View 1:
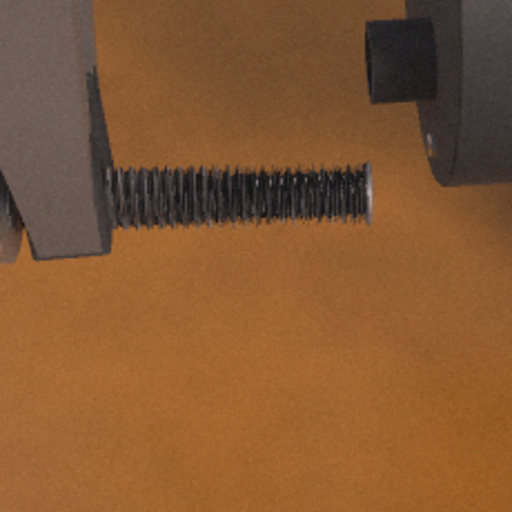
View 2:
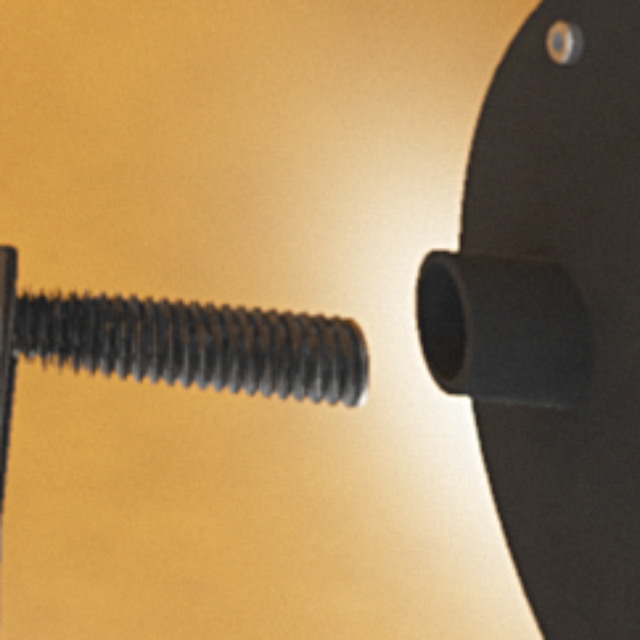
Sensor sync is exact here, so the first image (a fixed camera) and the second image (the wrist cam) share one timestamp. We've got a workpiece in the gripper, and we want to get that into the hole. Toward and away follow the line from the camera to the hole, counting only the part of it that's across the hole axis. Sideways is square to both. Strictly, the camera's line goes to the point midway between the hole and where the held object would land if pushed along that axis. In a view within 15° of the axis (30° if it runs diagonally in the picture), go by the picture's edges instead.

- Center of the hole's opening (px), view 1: (368, 62)
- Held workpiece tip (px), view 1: (371, 193)
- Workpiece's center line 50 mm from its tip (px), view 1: (94, 198)
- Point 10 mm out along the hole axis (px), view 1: (315, 66)
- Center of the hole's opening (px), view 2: (441, 320)
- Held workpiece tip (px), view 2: (355, 362)
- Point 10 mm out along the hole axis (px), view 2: (349, 311)
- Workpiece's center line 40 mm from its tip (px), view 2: (65, 329)
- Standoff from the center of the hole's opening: 2 mm
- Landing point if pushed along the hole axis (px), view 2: (369, 363)
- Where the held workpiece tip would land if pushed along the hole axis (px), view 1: (381, 193)
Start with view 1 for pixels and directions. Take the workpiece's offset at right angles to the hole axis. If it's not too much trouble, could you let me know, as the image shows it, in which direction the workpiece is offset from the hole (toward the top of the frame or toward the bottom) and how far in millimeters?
Toward the bottom of the frame, 24 mm
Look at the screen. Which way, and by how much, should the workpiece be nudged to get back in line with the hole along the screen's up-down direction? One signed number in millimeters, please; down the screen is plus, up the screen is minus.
-24 mm
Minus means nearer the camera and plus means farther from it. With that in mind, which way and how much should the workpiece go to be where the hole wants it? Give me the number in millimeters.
+10 mm
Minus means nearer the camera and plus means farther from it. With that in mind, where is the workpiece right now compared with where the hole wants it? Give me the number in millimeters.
-10 mm
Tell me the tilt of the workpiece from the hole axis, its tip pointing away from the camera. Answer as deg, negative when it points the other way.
-1
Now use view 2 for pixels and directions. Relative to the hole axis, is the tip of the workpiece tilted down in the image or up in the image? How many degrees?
Down, 1°
